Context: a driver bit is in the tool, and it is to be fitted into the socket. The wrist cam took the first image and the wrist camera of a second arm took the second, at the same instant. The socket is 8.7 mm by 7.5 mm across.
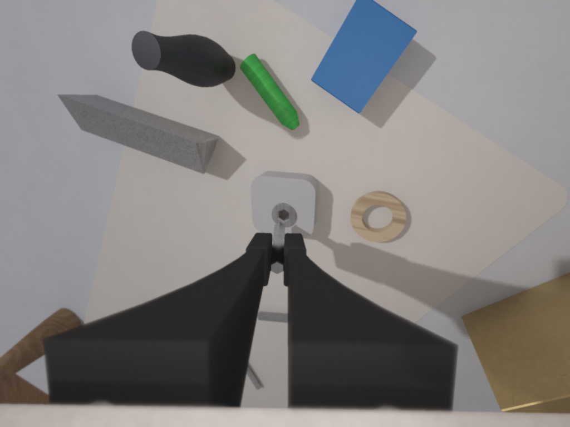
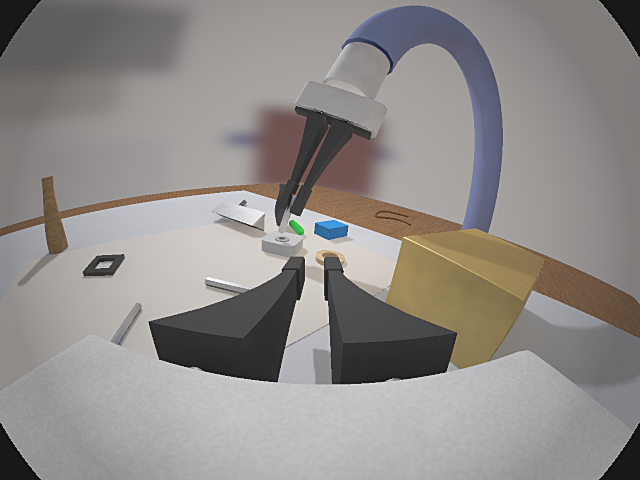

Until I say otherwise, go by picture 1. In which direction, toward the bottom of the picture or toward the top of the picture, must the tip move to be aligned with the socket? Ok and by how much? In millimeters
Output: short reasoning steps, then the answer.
Tip at [279, 227], socket at [283, 215]
Gap along the axis ≈ 9.6 mm
Pushed straight in, it lands at [283, 221]
Its miss has a component of 5.8 px toward the bottom of the picture
Scale that way ≈ 1.27 px/mm
Offset = 5.8 / 1.27 = 4.6 mm
Answer: 4.6 mm up
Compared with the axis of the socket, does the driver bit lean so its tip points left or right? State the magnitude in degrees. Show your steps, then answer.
Tip at [279, 227]
30 mm back along its center line: [278, 249]
If it were straight, that would be at [265, 249]
The difference has a component of 12.9 px right
At about 1.64 px/mm, that's 12.9 / 1.64 = 7.9 mm
Its tail end leans asin(7.9 / 30) = 15° that way, so its tip points left
Answer: 15° left
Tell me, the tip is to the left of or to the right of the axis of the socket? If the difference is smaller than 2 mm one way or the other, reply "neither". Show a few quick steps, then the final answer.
Tip at [279, 227], socket at [283, 215]
Gap along the axis ≈ 9.6 mm
Pushed straight in, it lands at [283, 221]
Its miss has a component of 0.2 px right
Scale that way ≈ 1.35 px/mm
Offset = 0.2 / 1.35 = 0.1 mm
Answer: neither
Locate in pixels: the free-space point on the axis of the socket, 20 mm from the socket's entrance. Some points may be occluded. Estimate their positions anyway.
[274, 227]
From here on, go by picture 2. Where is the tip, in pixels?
[281, 232]
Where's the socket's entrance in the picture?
[282, 238]
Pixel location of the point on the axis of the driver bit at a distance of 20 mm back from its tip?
[286, 217]
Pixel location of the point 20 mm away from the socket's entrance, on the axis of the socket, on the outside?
[283, 223]
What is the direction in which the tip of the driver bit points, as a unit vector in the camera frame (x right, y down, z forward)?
[-0.37, 0.85, 0.37]
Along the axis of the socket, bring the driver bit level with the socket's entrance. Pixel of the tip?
[280, 239]
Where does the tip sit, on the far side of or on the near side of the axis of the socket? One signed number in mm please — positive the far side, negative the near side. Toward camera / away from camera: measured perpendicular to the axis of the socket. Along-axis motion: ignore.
-4.2
